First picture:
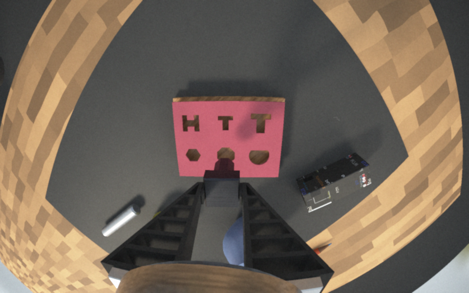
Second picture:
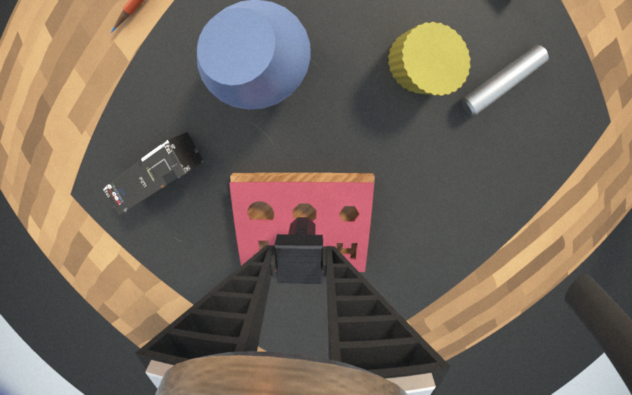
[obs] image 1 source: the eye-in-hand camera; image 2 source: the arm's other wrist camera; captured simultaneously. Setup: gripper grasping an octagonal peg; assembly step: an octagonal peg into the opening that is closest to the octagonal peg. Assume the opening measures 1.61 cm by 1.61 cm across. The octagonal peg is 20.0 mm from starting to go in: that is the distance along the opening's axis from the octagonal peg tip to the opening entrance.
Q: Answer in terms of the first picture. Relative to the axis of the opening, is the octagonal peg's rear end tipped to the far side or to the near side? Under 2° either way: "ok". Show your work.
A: If it were straight, the octagonal peg would be seen about 28° from end-on
It's seen about 28° from end-on
Its rear end leans 28 - 28 = 0°
Answer: ok
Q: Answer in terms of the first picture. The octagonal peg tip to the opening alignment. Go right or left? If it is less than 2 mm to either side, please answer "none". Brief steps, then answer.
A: Tip at (224, 166), opening at (225, 155)
Gap along the axis ≈ 20.0 mm
Pushed straight in, it lands at (225, 155)
Its miss has a component of 0.1 px right
Scale that way ≈ 1.1 px/mm
Offset = 0.1 / 1.1 = 0.1 mm
Answer: none
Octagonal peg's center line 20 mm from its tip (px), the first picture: (223, 178)
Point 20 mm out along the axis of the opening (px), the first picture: (224, 165)
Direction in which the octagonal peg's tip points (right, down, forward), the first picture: [0.01, -0.39, 0.92]
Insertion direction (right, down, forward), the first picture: [0.01, -0.39, 0.92]
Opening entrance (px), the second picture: (304, 214)
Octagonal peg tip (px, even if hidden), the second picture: (303, 228)
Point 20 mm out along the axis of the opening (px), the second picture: (303, 228)
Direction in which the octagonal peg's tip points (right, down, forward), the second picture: [0.01, -0.39, 0.92]
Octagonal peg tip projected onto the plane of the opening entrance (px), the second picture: (304, 213)
